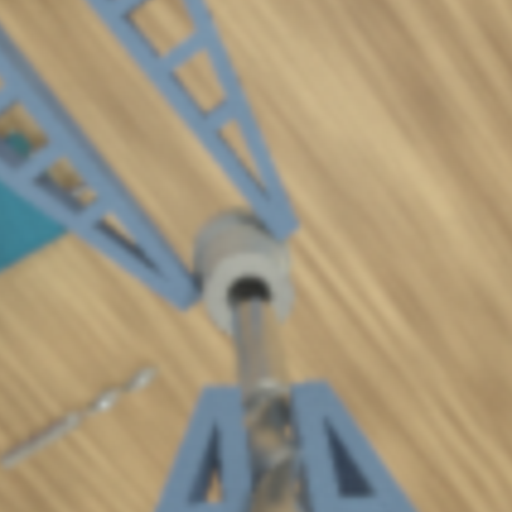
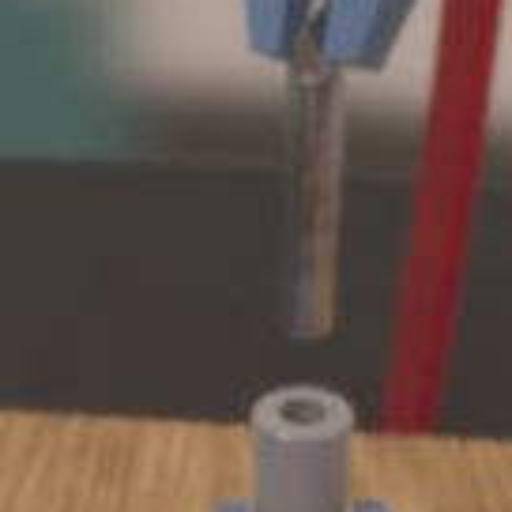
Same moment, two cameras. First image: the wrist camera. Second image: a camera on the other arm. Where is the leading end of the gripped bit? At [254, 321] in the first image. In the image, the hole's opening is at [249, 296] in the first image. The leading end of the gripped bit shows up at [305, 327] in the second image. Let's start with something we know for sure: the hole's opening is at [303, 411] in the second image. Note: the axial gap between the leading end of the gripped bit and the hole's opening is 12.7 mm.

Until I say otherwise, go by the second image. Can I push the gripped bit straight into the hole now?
Yes. It's lined up and straight, so slide it straight in.
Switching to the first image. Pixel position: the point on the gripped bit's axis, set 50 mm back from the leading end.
[276, 467]
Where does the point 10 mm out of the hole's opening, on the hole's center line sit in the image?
[253, 315]
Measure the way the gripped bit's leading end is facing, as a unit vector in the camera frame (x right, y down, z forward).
[0.03, -0.31, 0.95]
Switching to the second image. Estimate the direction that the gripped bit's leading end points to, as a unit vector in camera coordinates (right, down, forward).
[-0.01, 0.85, 0.53]
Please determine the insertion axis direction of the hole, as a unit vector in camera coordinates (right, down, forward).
[0.01, 0.85, 0.53]
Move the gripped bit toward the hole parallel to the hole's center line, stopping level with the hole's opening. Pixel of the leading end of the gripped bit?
[303, 411]
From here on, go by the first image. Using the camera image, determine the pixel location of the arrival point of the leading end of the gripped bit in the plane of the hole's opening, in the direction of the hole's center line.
[249, 296]
